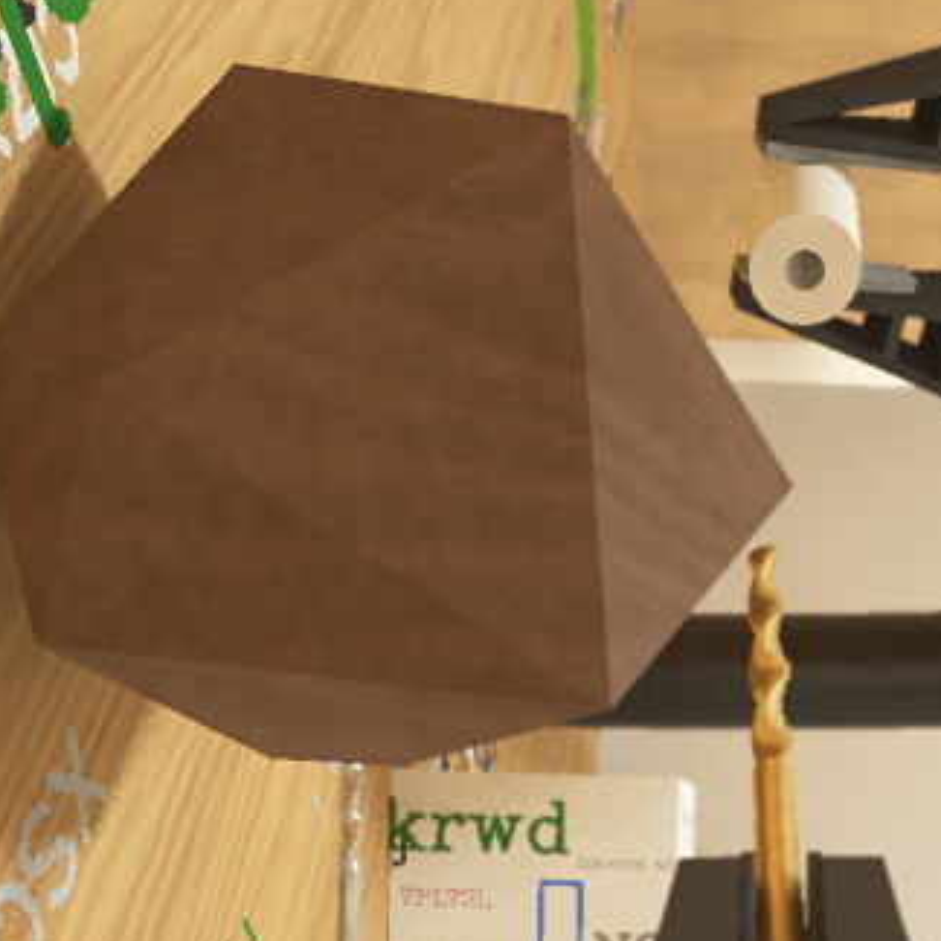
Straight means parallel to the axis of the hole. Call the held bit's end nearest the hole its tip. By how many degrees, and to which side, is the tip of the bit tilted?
2° to the left
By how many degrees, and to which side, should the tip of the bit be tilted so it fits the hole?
2° to the right
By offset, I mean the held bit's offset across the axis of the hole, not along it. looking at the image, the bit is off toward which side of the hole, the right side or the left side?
the left side
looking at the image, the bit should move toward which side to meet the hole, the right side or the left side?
the right side
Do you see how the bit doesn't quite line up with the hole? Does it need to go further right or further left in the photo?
It needs to go further right.
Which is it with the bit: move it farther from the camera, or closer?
Move it closer to the camera, 1.3 mm.
